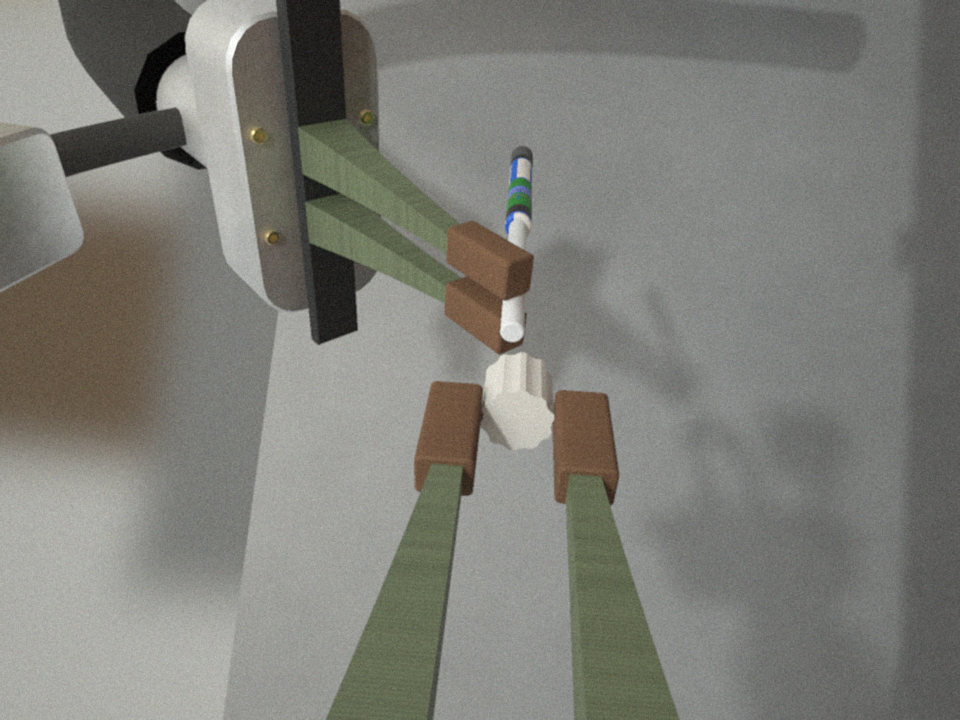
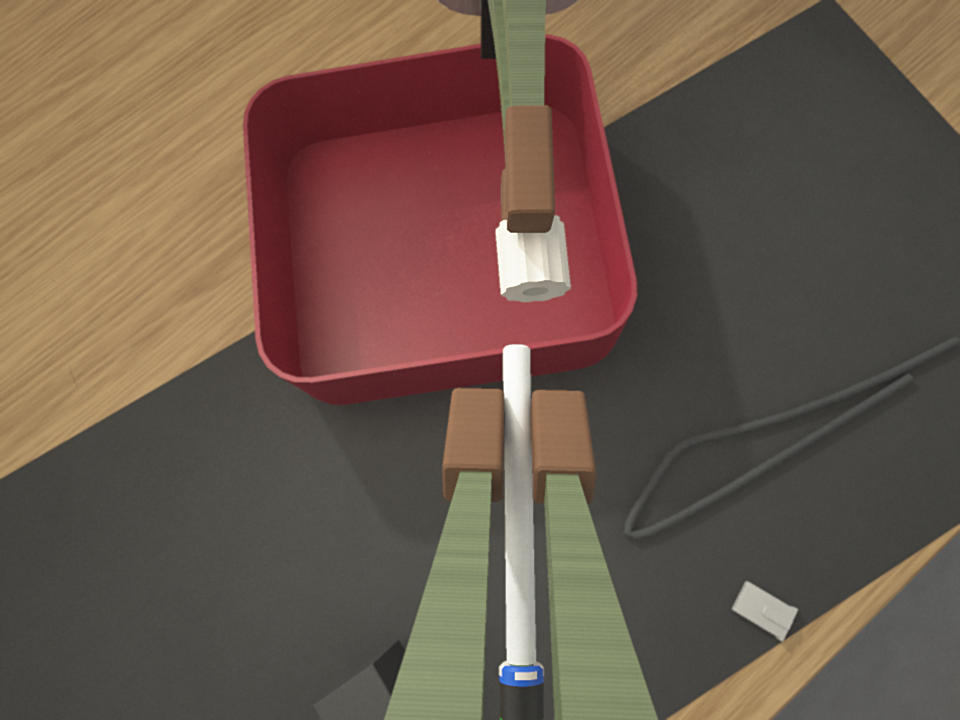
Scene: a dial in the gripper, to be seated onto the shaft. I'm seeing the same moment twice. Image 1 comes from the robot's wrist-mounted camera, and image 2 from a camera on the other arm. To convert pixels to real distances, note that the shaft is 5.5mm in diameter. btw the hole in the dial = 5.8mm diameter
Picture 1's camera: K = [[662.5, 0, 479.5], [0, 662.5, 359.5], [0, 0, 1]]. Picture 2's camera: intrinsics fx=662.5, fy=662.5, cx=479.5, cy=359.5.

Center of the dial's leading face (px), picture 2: (535, 291)
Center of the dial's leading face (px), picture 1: (518, 381)
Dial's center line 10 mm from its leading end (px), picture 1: (517, 407)
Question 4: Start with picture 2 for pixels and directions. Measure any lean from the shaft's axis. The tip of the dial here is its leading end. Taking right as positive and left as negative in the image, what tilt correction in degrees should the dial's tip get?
-4°
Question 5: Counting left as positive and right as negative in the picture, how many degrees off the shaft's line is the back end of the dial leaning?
4°
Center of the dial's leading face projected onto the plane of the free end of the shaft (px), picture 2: (537, 349)
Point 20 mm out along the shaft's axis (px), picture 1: (509, 384)
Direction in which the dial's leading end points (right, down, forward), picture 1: [0.07, -0.50, 0.86]
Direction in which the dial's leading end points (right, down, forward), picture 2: [0.07, 0.97, -0.21]
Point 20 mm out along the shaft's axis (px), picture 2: (515, 257)
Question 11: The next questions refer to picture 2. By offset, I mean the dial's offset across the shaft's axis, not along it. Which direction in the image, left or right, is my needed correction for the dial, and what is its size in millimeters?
Left, 4.3 mm
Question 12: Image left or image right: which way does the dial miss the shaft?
Image right
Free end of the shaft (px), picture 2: (516, 347)
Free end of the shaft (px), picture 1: (512, 332)
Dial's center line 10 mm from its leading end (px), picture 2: (531, 248)
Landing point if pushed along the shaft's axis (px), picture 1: (519, 349)
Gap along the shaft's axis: 12.9 mm
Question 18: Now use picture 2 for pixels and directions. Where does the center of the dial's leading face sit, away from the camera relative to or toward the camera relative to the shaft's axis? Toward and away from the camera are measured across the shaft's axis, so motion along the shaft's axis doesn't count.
Away
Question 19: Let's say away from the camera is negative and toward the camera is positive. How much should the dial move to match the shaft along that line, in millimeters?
+2.3 mm
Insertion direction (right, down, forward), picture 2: [0.00, 0.98, -0.21]
